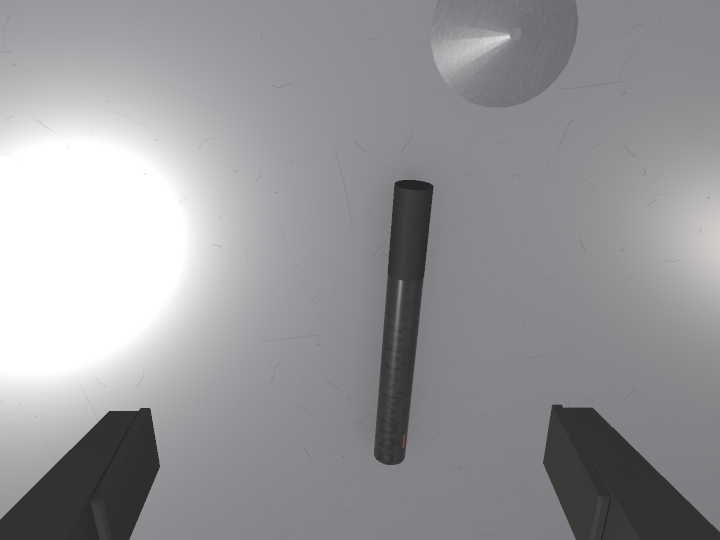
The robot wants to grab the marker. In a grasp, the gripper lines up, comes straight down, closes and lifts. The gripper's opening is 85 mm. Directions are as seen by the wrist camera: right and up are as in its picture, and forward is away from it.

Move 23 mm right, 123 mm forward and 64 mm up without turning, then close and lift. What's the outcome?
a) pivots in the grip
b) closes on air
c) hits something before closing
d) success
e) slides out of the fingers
d
